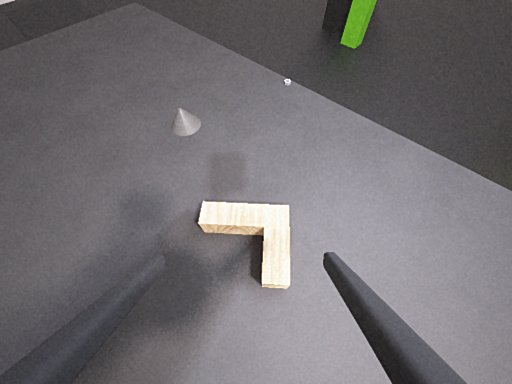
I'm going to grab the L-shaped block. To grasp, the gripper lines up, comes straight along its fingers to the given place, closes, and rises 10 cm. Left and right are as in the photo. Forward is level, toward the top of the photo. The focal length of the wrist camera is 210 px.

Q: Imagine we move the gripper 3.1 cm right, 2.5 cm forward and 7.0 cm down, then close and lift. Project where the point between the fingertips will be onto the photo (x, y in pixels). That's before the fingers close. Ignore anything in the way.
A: (282, 249)

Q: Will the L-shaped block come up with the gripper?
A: No.
